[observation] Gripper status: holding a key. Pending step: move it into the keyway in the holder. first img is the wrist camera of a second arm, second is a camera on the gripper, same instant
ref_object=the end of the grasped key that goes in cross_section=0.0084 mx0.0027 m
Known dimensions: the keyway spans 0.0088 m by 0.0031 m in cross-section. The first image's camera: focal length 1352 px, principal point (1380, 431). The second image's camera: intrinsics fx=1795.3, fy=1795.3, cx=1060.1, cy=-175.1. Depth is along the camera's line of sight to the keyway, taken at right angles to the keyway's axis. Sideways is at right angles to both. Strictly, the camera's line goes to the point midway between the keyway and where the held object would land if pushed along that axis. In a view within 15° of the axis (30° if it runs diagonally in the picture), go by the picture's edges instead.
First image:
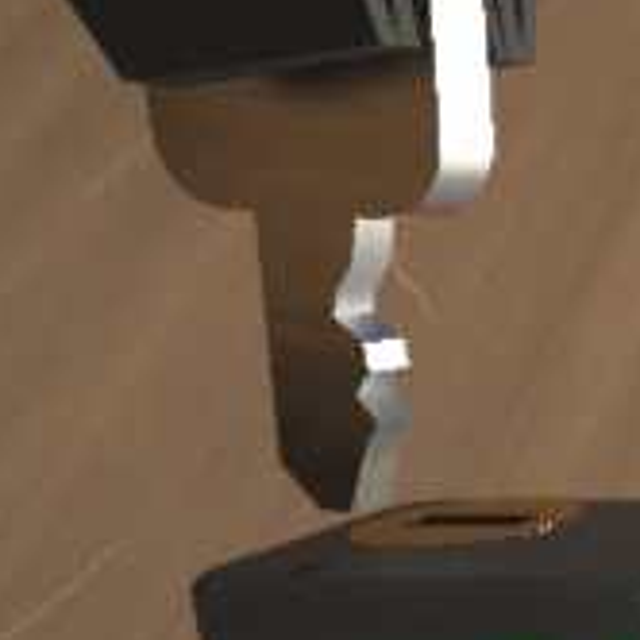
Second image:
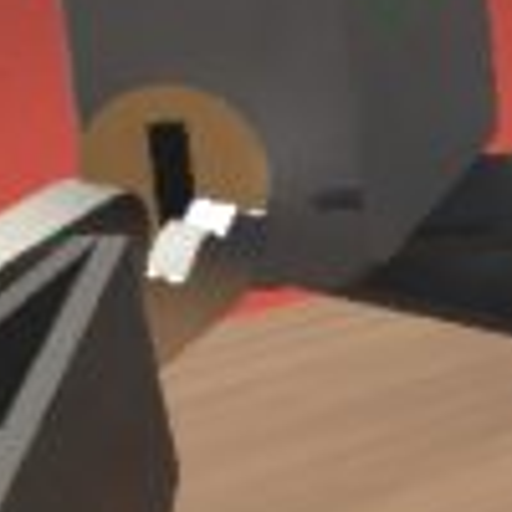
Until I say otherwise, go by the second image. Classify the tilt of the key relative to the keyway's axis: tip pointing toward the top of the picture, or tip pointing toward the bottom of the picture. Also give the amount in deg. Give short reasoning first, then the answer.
Tip at (250, 228)
10 mm back along its center line: (185, 277)
If it were straight, that would be at (186, 284)
The difference has a component of 6.2 px toward the top of the picture
At about 14.76 px/mm, that's 6.2 / 14.76 = 0.4 mm
Its tail end leans asin(0.4 / 10) = 2° that way, so its tip points toward the bottom of the picture
So: 2° down
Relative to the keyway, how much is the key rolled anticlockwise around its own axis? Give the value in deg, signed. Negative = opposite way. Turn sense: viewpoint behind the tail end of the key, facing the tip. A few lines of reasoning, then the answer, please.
Across its tip, its midline runs from (232, 225) to (268, 231)
Matched to the keyway, that would run from (232, 229) to (268, 227)
So it's rolled about 11° clockwise
So: -11
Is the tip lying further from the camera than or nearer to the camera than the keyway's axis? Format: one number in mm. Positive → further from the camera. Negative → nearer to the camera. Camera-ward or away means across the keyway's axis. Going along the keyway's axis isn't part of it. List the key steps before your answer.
The second image: tip at (250, 228), keyway at (173, 177)
The first image: tip at (354, 507), keyway at (470, 520)
Let g be the gap along the axis, d the offset away from the second image's camera, and s the offset downward in the second image
s ≈ 6.5 mm
In the second image it looks -1.7 mm out along the axis: 0.53 g + 0.85 d - 0.03 s = -1.7
In the first image it looks 1.8 mm out along the axis: 0.98 g + 0.21 d - 0.01 s = 1.8
Solving: g = 2.6 mm, d = -3.4 mm
So: -3.4
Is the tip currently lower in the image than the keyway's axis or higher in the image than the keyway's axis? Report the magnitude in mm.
6.5 mm lower
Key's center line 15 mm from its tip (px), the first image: (334, 286)
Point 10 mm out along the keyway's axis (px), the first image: (453, 385)
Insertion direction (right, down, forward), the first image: [0.00, 0.98, 0.19]
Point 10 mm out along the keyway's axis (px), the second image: (104, 228)
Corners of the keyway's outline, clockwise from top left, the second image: (145, 121), (186, 120), (200, 231), (159, 233)
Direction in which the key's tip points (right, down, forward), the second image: [-0.01, -0.11, 0.99]
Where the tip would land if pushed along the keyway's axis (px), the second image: (265, 214)
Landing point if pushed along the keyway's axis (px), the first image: (359, 544)
